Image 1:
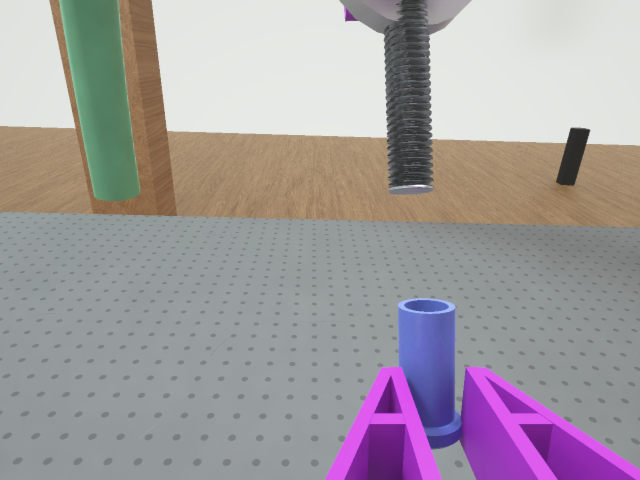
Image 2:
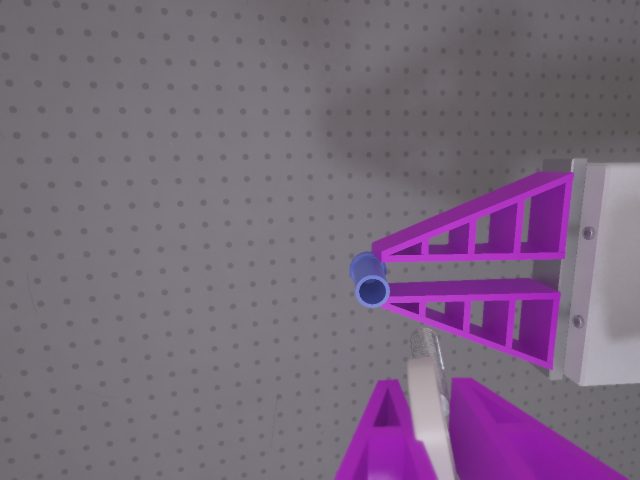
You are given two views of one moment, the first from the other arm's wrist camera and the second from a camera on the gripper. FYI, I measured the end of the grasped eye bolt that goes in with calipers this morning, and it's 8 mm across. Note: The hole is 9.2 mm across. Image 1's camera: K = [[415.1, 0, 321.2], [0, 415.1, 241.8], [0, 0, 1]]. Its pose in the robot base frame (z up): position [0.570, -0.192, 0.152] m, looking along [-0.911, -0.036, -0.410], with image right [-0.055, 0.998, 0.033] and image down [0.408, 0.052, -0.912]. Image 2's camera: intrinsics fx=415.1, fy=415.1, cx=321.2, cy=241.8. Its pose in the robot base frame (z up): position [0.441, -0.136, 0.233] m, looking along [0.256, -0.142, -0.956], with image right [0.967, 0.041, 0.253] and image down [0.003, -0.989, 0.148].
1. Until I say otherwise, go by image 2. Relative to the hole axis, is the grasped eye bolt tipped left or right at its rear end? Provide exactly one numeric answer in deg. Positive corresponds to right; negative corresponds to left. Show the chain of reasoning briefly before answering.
Tip at [423, 339]
50 mm back along its center line: [438, 465]
If it were straight, that would be at [480, 471]
The difference has a component of 38.4 px left
At about 5.94 px/mm, that's 38.4 / 5.94 = 6.5 mm
Its rear end leans asin(6.5 / 50) = 7° that way, so its tip points right
Answer: -7
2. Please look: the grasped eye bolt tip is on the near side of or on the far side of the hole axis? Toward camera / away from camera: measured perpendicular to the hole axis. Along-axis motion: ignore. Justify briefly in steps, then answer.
Image 2: tip at [423, 339], hole at [372, 291]
Image 1: tip at [410, 191], hole at [426, 305]
Let g be the gap along the axis, d the offset away from image 2's camera, and s the offset to the right in image 2
s ≈ 10.3 mm
In image 2 it looks 16.2 mm out along the axis: 0.34 g + 0.94 d - 0.1 s = 16.2
In image 1 it looks 19.4 mm out along the axis: 0.96 g - 0.15 d - 0.23 s = 19.4
Solving: g = 24.2 mm, d = 9.6 mm
Answer: far side
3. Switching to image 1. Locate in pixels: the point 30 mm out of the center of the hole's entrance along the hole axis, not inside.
[425, 161]
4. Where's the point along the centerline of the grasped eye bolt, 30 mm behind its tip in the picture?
[406, 20]
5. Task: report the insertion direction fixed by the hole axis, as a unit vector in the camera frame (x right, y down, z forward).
[0.03, 0.99, 0.12]
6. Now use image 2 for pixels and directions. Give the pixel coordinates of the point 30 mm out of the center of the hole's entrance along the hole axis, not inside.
[380, 328]
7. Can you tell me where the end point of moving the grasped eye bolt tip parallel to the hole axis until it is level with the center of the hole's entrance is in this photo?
[410, 308]
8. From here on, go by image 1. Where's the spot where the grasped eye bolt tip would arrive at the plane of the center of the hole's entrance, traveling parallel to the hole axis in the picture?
[411, 326]
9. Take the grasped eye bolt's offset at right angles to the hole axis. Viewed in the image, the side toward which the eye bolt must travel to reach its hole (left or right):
Right
